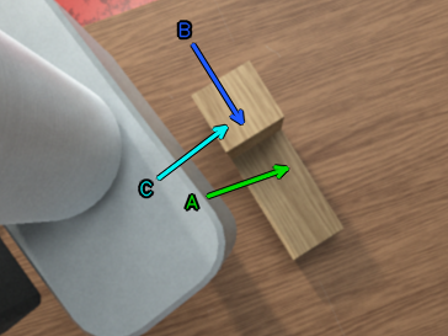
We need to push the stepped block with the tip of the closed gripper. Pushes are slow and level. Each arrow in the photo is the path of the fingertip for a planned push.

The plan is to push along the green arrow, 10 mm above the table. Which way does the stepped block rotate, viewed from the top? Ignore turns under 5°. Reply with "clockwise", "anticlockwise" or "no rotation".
anticlockwise
